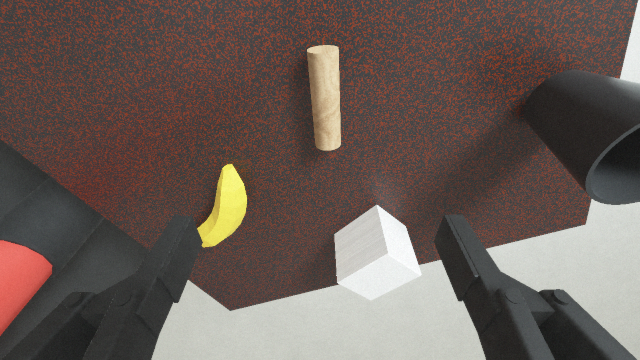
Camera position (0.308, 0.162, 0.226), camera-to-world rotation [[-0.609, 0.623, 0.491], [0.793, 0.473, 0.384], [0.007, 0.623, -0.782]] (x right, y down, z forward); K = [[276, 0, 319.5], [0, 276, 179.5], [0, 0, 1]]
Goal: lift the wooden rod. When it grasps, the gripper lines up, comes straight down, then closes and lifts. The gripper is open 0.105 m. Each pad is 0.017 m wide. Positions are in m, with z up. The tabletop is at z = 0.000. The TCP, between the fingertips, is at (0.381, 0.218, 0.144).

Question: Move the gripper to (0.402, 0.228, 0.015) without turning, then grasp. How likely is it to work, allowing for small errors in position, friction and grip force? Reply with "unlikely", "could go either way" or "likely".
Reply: could go either way
